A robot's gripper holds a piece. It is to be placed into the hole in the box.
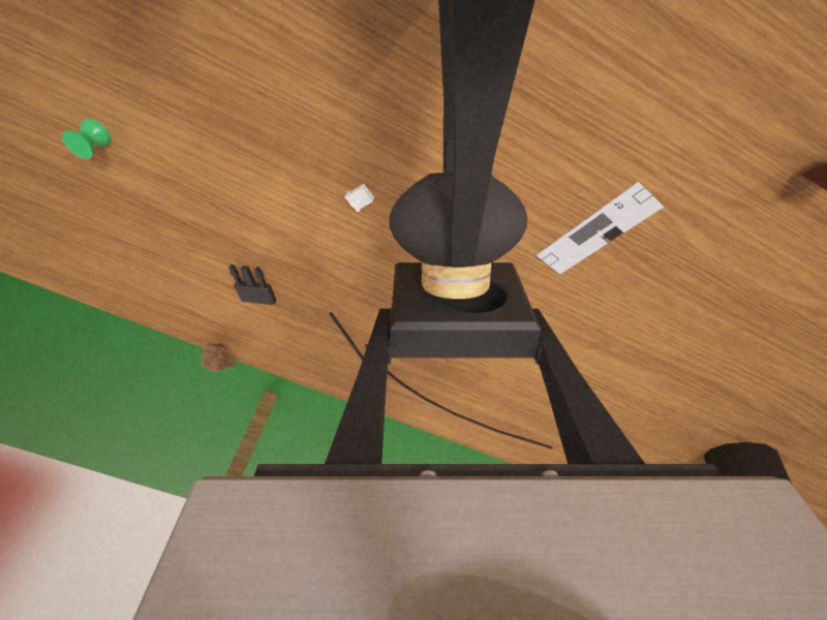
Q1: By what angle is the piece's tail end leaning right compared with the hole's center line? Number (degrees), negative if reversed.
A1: -2.1

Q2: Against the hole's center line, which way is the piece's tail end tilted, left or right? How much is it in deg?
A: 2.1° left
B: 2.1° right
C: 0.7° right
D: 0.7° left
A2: A

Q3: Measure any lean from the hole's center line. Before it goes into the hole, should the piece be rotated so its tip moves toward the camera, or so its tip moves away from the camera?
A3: It should be rotated so its tip moves away from the camera.

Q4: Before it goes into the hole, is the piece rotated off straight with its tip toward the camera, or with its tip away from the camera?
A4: It's rotated with its tip toward the camera.

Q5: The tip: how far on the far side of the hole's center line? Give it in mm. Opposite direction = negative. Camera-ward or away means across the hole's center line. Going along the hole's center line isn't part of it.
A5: -1.2
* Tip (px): (455, 286)
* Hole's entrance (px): (471, 292)
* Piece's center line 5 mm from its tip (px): (455, 276)
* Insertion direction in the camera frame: [0.00, 0.82, 0.57]
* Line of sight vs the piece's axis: 69.7°
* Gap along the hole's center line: 3.0 mm
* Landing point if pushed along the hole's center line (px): (454, 292)
